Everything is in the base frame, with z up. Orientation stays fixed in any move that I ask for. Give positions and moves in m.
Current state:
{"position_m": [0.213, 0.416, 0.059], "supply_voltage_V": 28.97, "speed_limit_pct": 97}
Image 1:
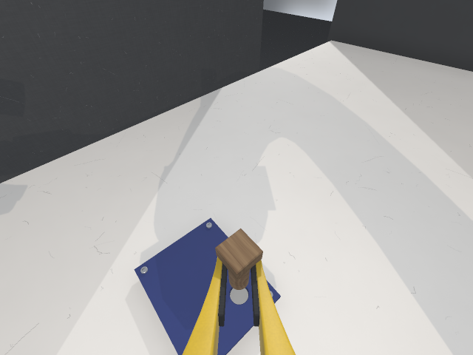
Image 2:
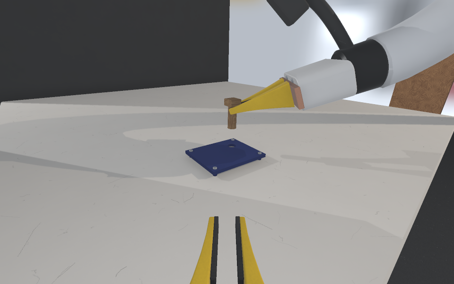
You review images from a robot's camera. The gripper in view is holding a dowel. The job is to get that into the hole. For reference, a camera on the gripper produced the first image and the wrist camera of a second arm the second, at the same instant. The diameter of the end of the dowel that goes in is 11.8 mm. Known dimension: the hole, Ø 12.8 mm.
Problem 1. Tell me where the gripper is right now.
[0.213, 0.416, 0.059]
